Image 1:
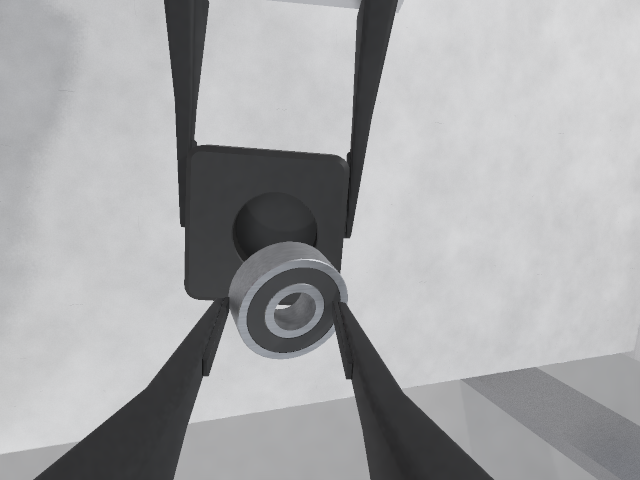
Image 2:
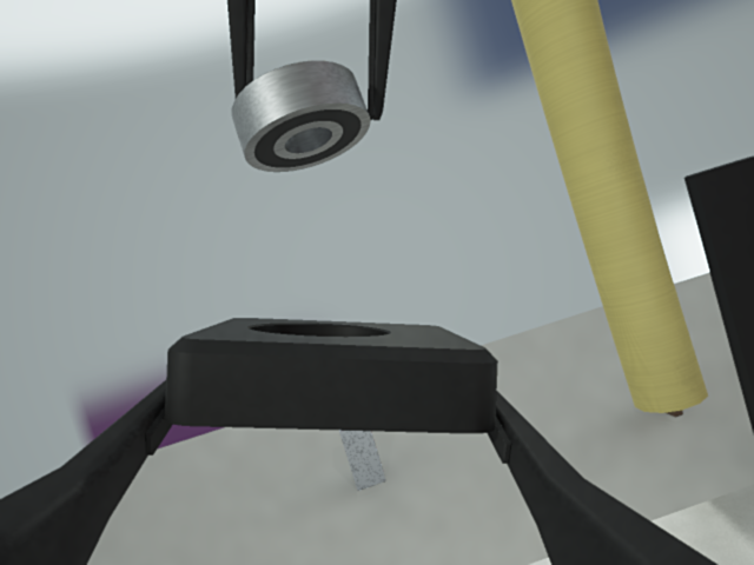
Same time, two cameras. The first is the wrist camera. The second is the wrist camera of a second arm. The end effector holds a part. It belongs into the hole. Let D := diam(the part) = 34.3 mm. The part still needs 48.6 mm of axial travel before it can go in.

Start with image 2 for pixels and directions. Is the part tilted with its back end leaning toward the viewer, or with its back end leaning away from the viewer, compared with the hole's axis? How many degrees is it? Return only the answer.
away, 13°

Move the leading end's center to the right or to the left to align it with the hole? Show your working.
Leading end at (308, 140), hole at (320, 329)
Gap along the axis ≈ 48.6 mm
Pushed straight in, it lands at (300, 325)
Its miss has a component of 20.0 px to the left
Scale that way ≈ 3.93 px/mm
Offset = 20.0 / 3.93 = 5.1 mm
So: right

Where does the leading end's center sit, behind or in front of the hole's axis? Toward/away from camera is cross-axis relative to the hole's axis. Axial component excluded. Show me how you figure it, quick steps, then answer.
Image 2: leading end at (308, 140), hole at (320, 329)
Image 1: leading end at (282, 291), hole at (275, 235)
Let g be the gap along the axis, d the offset away from image 2's camera, and s the offset to the right in image 2
s ≈ -5.1 mm
In image 2 it looks 49.1 mm out along the axis: 1.0 g + 0.09 d = 49.1
In image 1 it looks 16.4 mm out along the axis: 0.21 g + 0.95 d + 0.23 s = 16.4
Solving: g = 48.4 mm, d = 7.8 mm
So: behind

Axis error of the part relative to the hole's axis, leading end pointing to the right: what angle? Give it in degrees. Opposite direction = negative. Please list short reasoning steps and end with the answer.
Leading end at (308, 140)
10 mm back along its center line: (297, 107)
If it were straight, that would be at (310, 102)
The difference has a component of 13.3 px to the left
At about 3.83 px/mm, that's 13.3 / 3.83 = 3.5 mm
Its back end leans asin(3.5 / 10) = 20° that way, so its leading end points to the right
So: 20
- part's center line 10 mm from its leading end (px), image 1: (293, 308)
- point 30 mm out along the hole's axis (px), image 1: (270, 253)
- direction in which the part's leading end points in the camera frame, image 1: [-0.37, -0.41, 0.83]
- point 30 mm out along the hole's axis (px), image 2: (325, 209)
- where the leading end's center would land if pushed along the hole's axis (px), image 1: (287, 253)

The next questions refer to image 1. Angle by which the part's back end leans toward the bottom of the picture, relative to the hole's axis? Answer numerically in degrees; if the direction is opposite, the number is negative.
13

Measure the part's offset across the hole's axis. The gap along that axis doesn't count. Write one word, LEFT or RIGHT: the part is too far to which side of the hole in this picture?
RIGHT

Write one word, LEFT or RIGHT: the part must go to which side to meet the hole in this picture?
LEFT
